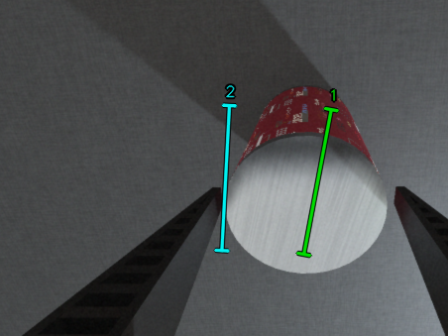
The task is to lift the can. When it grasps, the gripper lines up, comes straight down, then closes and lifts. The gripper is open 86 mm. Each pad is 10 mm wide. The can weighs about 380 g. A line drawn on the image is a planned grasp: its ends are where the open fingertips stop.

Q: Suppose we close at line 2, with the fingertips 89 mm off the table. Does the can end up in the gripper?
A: No.
